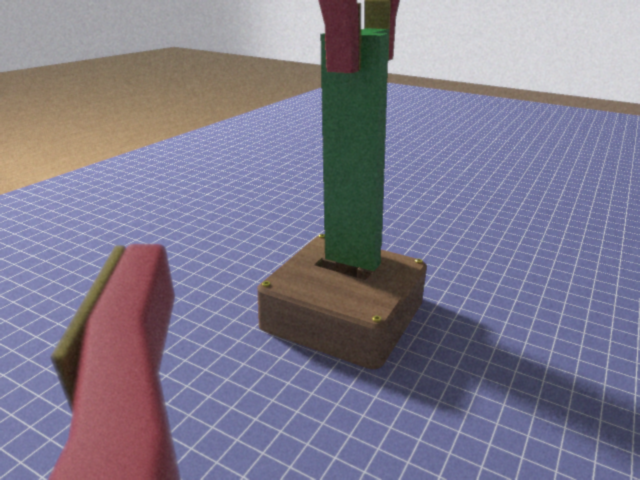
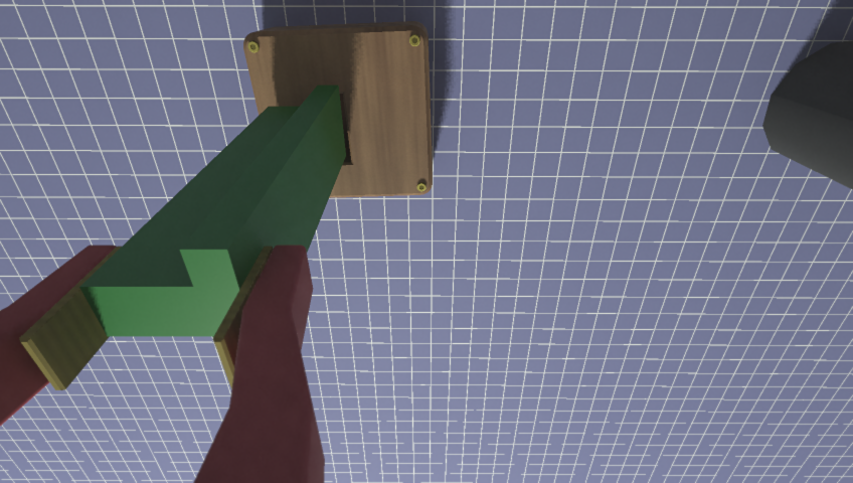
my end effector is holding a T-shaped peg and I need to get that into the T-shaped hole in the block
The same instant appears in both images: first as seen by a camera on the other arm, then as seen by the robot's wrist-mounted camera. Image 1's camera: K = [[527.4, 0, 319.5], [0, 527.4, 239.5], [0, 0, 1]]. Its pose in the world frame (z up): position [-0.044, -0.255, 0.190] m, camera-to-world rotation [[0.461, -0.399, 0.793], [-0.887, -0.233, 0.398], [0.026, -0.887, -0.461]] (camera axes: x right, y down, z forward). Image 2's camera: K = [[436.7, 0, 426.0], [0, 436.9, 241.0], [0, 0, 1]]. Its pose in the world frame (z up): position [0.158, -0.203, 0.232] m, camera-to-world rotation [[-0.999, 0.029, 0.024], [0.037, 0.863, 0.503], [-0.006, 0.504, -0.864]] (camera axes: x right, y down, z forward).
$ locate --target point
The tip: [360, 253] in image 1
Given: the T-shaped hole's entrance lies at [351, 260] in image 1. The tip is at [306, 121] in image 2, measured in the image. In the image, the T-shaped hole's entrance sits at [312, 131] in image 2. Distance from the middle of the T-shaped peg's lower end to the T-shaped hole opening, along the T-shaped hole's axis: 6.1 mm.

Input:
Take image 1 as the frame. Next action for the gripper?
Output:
Swing the T-shaped peg's back end 3° right, pivoting on its tip. Twist it 2° counterclockwise, as seen from its back end. Move the T-shaped peg 6 mm left and 2 mm away from the camera. Then guide it straight in.
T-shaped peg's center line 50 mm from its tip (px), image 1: [361, 173]
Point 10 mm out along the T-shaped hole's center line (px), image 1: [352, 245]
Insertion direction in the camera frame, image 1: [-0.03, 0.89, 0.46]
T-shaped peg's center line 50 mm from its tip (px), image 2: [273, 167]
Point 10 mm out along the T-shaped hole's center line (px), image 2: [307, 137]
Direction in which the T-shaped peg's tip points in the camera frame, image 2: [0.00, -0.55, 0.84]
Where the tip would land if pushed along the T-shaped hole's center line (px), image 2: [310, 118]
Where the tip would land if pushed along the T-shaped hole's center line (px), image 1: [360, 262]

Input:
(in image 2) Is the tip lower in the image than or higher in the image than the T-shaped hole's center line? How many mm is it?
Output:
Higher, 6 mm

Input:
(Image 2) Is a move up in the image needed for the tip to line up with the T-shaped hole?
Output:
No
